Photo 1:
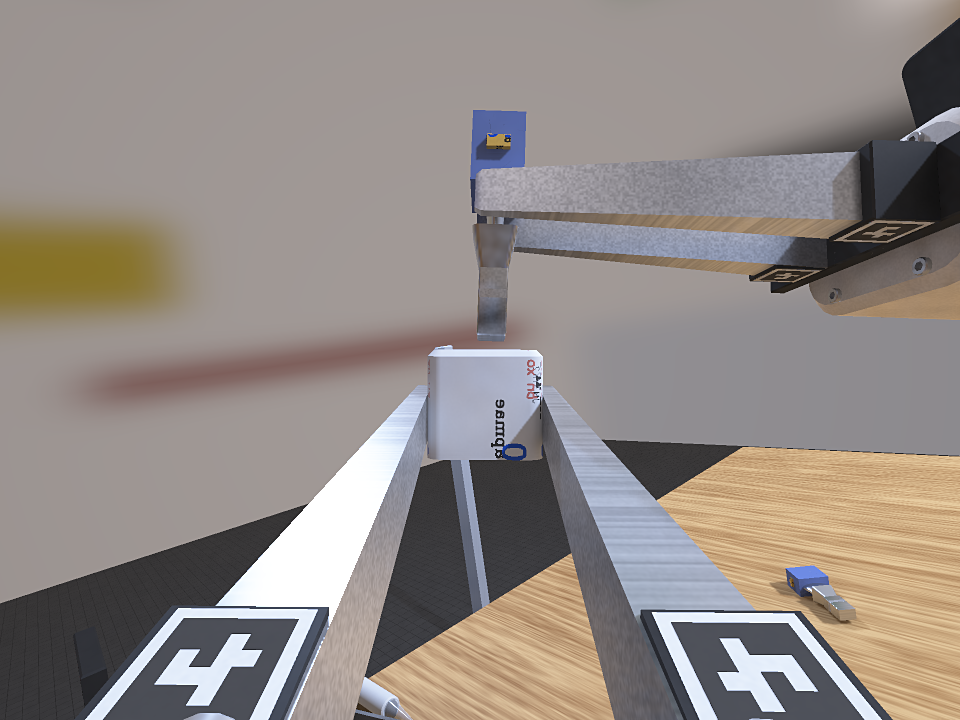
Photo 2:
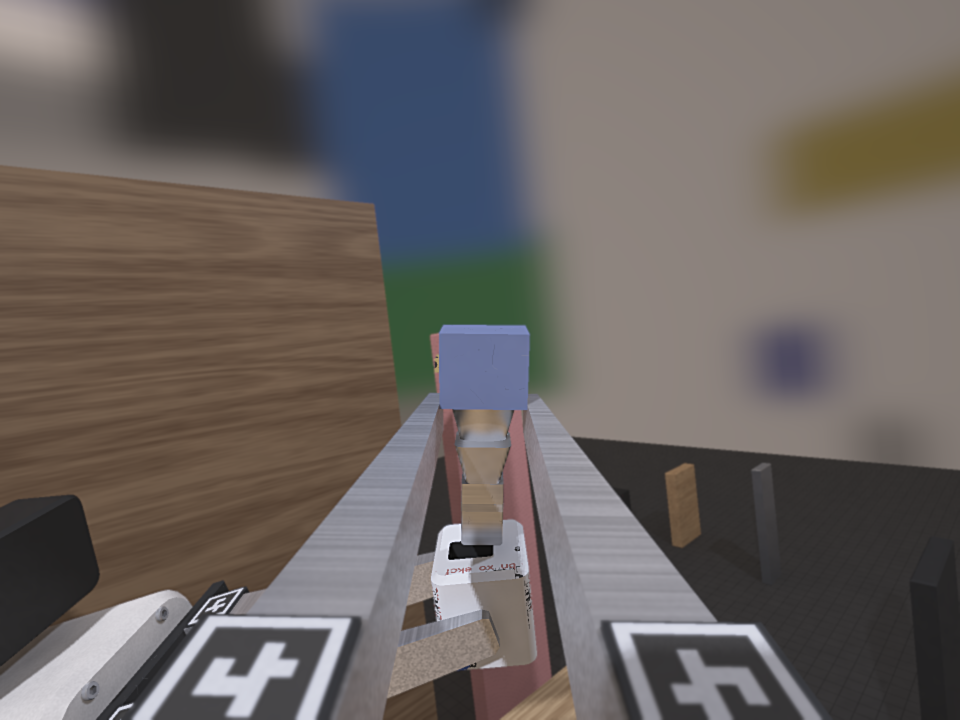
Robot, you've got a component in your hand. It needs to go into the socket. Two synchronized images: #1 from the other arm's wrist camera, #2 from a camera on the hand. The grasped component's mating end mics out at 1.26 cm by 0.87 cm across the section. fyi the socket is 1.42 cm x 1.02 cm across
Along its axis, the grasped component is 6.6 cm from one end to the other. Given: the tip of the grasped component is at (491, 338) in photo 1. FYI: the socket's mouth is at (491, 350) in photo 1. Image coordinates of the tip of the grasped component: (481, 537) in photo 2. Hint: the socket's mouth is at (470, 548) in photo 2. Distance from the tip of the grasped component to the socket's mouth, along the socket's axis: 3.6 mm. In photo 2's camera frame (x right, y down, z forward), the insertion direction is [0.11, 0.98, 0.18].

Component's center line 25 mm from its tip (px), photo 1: (493, 258)
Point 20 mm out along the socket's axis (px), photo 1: (491, 282)
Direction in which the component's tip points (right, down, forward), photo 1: [-0.04, 0.99, -0.11]
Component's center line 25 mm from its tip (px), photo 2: (482, 463)
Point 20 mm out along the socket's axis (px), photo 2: (463, 489)
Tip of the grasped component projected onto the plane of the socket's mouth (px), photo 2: (483, 547)
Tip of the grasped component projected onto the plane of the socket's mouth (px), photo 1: (491, 350)

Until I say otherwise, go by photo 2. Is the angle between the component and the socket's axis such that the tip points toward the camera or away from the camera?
Away

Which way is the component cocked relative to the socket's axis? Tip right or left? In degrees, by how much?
6.5 degrees left

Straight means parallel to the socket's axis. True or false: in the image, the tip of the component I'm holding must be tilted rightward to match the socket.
True

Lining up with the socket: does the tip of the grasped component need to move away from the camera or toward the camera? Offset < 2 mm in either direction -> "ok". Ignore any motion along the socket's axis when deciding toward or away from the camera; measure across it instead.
ok

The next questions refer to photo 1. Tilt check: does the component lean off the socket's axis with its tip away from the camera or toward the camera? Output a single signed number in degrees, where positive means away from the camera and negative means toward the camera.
-6.7

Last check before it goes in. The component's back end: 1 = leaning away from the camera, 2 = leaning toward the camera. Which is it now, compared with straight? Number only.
1
